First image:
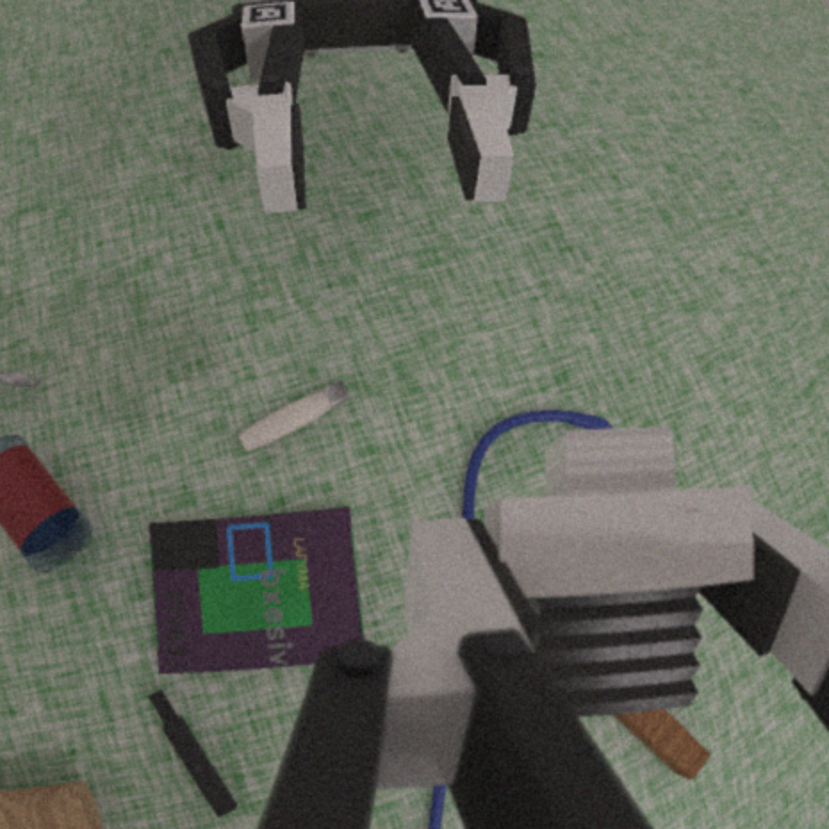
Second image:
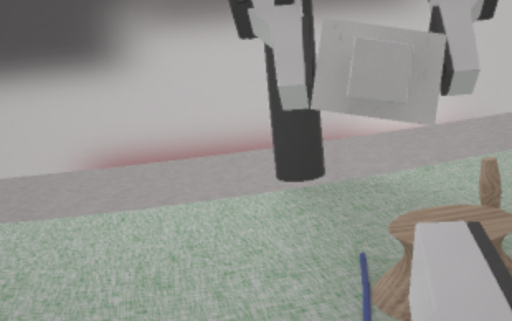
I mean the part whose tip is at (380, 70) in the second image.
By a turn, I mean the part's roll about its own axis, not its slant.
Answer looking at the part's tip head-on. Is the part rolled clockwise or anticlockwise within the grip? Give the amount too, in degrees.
Clockwise, 12.7°

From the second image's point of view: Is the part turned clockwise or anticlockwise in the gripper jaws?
Clockwise
